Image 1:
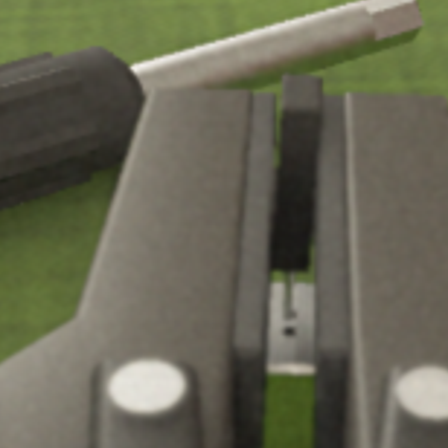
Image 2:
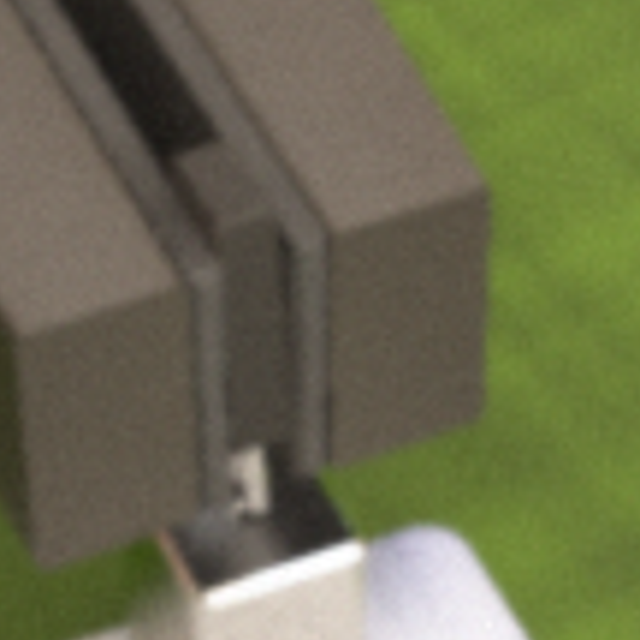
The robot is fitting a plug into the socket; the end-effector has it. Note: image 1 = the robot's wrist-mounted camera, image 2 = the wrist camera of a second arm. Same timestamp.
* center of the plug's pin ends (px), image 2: (247, 490)

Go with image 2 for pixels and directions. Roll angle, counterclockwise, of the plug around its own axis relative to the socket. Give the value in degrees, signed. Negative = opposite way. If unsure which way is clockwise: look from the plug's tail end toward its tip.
+1

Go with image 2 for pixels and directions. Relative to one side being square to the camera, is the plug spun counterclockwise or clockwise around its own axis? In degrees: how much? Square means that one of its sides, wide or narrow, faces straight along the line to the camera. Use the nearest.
Hard to tell from this view: somewhere between 15° counterclockwise and 45° counterclockwise. I'd look again from closer, or from another side.
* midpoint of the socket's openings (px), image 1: (290, 323)
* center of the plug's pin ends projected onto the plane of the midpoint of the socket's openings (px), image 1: (287, 318)
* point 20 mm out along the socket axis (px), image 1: (294, 145)
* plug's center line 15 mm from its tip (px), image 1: (296, 178)

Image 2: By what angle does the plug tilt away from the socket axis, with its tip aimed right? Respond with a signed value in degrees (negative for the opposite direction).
+2
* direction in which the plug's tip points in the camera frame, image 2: [0.02, 0.68, 0.74]
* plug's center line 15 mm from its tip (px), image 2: (232, 305)
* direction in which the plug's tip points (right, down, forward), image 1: [-0.07, 0.88, 0.47]

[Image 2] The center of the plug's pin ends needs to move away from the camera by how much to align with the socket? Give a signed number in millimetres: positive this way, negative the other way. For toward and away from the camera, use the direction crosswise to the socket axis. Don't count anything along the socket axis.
0
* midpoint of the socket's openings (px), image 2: (238, 497)
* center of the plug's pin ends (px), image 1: (287, 309)
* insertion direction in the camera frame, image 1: [-0.03, 0.88, 0.47]
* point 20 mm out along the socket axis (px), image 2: (228, 244)
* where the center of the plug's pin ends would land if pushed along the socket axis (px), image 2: (248, 504)
